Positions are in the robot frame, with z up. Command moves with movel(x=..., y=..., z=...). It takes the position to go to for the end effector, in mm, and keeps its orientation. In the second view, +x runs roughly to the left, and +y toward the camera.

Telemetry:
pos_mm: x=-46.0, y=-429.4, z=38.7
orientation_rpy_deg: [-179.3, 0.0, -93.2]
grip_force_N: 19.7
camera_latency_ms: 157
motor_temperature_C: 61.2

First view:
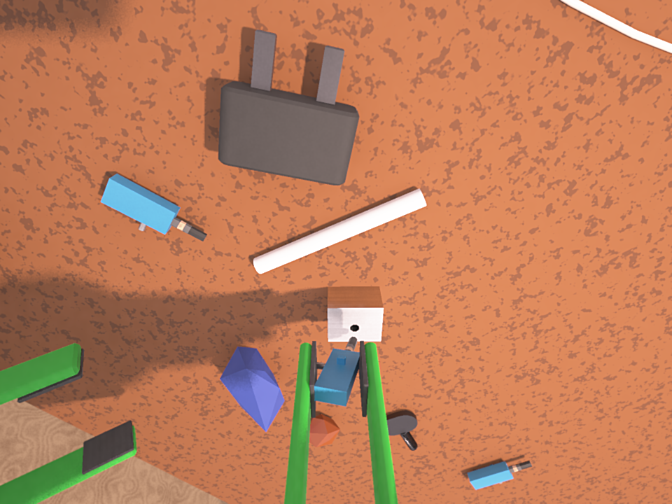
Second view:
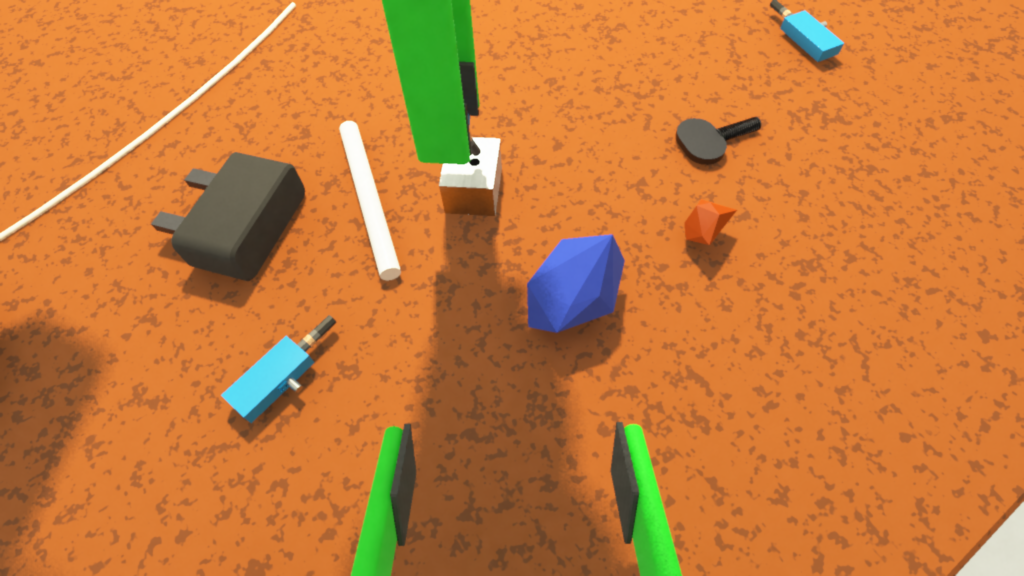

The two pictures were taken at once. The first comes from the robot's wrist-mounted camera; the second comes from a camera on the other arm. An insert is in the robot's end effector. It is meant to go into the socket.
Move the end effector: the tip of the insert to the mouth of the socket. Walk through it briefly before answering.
Now at x=-46.0, y=-429.4, z=38.7
Move by x=1.3, y=-0.9, z=-6.2
x: -46.0 + 1.3 = -44.7
y: -429.4 - 0.9 = -430.3
z: 38.7 - 6.2 = 32.5
Answer: movel(x=-44.7, y=-430.3, z=32.5)
